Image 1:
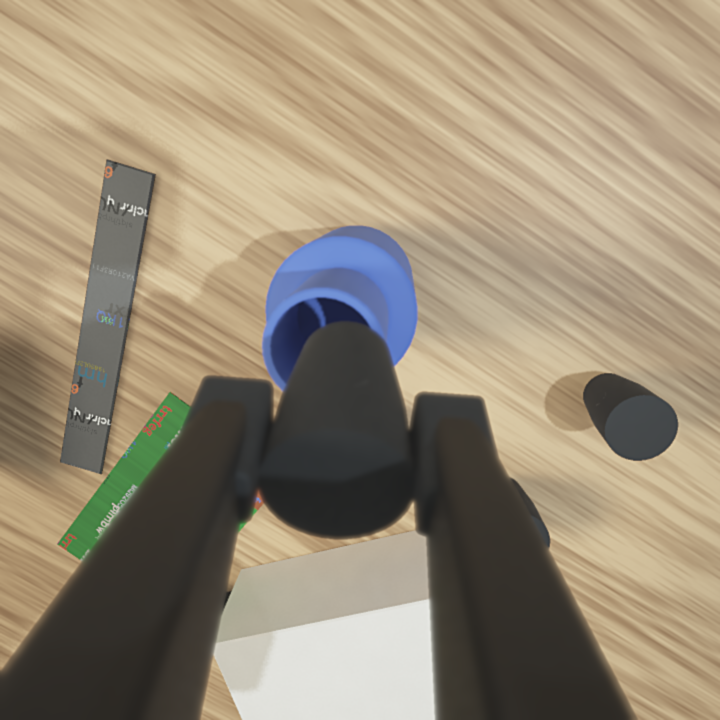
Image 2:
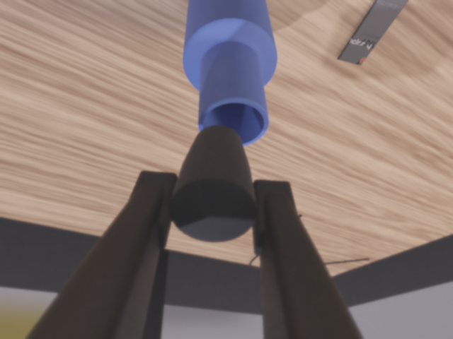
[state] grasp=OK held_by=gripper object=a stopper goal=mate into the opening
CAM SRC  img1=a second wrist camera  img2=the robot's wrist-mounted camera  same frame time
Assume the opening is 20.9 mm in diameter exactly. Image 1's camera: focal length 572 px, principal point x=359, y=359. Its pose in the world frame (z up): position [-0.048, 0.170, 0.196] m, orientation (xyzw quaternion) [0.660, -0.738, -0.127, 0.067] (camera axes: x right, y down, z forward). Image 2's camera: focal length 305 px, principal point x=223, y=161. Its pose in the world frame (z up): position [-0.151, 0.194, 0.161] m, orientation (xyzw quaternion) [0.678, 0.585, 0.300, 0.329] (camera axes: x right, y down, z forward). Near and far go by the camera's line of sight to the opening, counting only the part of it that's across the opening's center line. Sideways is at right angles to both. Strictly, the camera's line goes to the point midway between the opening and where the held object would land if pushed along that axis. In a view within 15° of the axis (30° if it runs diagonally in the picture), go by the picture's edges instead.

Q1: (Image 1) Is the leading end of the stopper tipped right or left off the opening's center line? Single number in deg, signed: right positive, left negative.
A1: -9
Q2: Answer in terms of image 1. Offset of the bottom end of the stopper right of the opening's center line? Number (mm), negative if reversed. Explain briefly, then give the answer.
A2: Leading end at x=346, y=359, opening at x=323, y=350
Gap along the axis ≈ 8.5 mm
Pushed straight in, it lands at x=350, y=347
Its miss has a component of 24.4 px right
Scale that way ≈ 5.15 px/mm
Offset = 24.4 / 5.15 = 4.7 mm
=> 4.7
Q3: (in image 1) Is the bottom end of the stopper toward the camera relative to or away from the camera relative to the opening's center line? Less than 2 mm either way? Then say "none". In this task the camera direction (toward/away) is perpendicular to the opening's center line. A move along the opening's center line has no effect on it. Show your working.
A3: Image 1: leading end at x=346, y=359, opening at x=323, y=350
Image 2: leading end at x=218, y=146, opening at x=233, y=125
Let g be the gap along the axis, d the offset away from image 1's camera, and s the offset to the right in image 1
s ≈ 4.7 mm
In image 1 it looks -0.4 mm out along the axis: 0.29 g + 0.95 d - 0.07 s = -0.4
In image 2 it looks 6.4 mm out along the axis: 0.72 g - 0.63 d - 0.29 s = 6.4
Solving: g = 8.5 mm, d = -2.7 mm
=> toward
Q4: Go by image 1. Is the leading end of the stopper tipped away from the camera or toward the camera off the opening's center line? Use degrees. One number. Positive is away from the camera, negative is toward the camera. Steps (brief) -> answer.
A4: Leading end at x=346, y=359
30 mm back along its center line: x=337, y=484
If it were straight, that would be at x=325, y=423
The difference has a component of 57.0 px away from the camera
At about 6.86 px/mm, that's 57.0 / 6.86 = 8.3 mm
Its tail end leans asin(8.3 / 30) = 16° that way, so its leading end points toward the camera
=> -16
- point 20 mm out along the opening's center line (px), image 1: x=307, y=382
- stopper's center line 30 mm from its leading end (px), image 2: x=213, y=210
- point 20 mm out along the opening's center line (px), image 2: x=236, y=173
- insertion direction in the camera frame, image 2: [-0.02, -0.80, 0.60]
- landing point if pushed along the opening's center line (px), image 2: x=217, y=127
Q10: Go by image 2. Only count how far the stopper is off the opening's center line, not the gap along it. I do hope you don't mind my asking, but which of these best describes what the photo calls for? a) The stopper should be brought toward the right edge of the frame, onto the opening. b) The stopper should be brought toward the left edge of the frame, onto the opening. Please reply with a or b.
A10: a
